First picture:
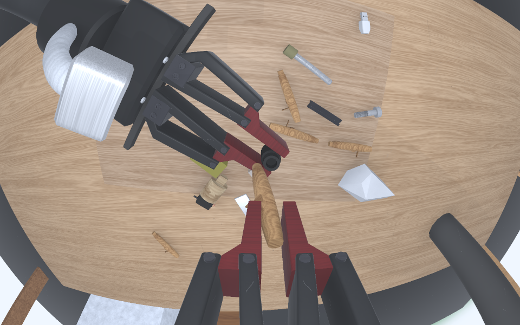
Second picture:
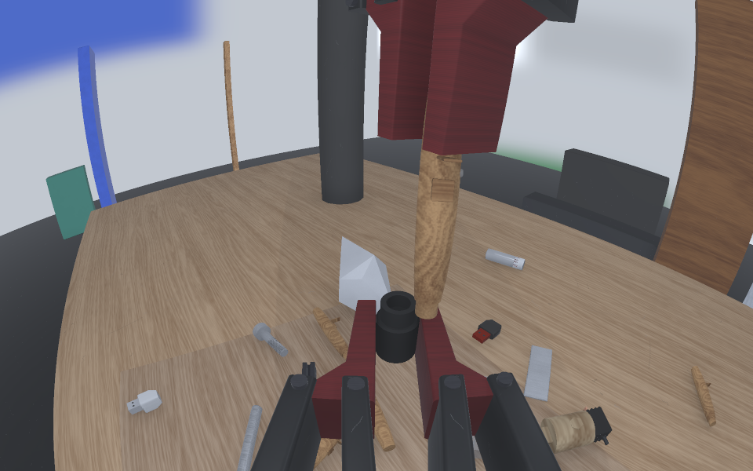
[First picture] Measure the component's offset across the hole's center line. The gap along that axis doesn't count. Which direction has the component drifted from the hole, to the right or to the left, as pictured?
It has drifted to the left.
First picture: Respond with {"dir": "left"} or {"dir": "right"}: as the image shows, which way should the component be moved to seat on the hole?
{"dir": "right"}
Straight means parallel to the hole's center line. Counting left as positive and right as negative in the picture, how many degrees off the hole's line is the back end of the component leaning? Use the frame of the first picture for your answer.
-8°
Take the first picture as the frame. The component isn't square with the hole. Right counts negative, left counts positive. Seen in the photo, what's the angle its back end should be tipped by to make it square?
8°
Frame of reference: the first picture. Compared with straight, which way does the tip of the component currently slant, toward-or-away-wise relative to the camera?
Toward the camera
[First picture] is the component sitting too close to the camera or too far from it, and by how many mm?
too far from the camera, 1.6 mm
